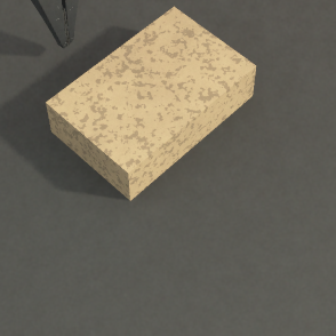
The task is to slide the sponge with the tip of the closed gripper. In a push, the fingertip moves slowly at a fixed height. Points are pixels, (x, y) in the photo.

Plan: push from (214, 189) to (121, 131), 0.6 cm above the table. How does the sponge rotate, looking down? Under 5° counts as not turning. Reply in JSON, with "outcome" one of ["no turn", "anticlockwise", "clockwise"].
{"outcome": "clockwise"}
